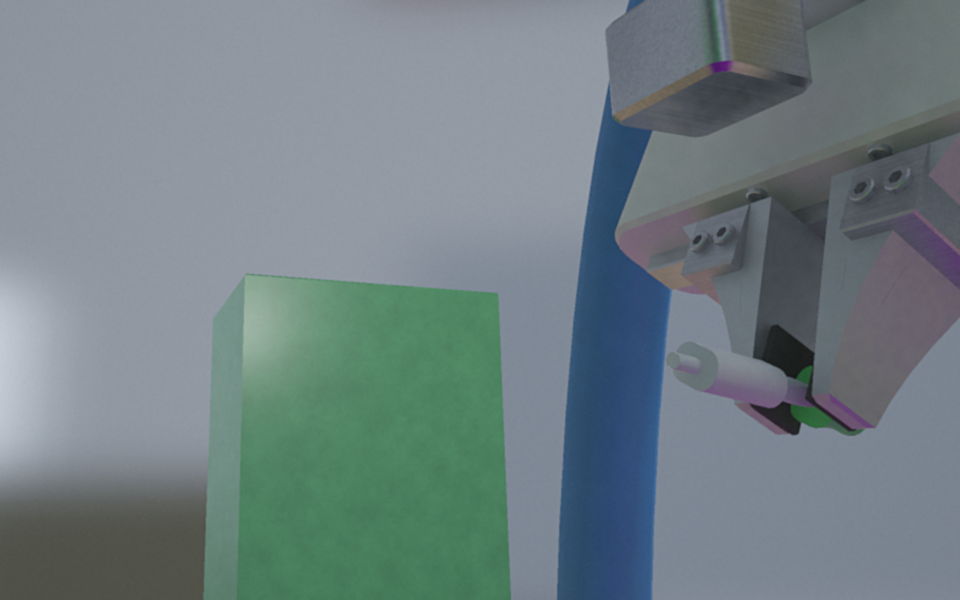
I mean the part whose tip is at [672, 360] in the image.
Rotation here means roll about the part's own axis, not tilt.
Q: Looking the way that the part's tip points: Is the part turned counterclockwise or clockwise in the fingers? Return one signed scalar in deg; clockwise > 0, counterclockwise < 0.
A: -26

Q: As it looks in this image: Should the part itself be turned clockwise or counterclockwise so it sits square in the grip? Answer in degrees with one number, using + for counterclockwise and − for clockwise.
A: 26

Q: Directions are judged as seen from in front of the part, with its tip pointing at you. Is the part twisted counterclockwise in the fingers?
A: No

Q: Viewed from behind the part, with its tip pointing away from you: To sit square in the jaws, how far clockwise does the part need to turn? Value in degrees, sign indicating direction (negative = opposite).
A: 26
